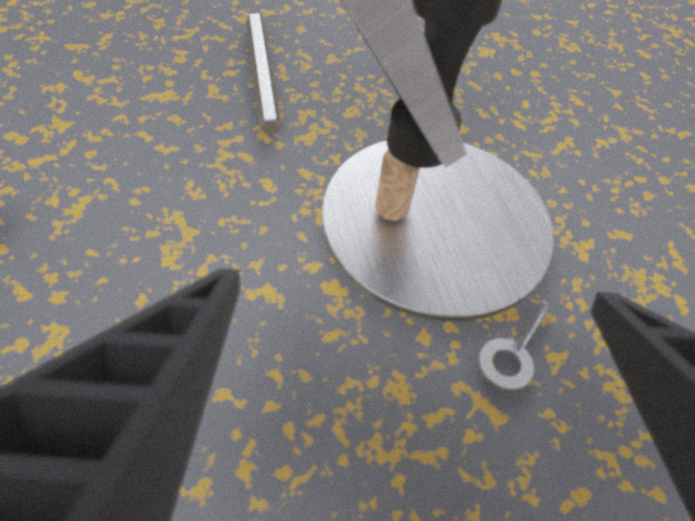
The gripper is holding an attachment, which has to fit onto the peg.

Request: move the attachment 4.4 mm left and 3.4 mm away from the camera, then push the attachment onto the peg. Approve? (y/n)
Yes. It's already straight, so go ahead.
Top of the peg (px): (402, 155)
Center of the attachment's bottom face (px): (419, 145)
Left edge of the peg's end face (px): (389, 152)
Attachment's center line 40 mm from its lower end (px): (448, 23)
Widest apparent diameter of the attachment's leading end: 67 px
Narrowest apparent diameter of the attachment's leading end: 45 px
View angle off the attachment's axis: 49°
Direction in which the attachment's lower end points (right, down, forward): [-0.06, 0.59, 0.81]
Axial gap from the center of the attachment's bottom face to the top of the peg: 8.6 mm
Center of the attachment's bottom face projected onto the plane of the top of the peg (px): (414, 165)
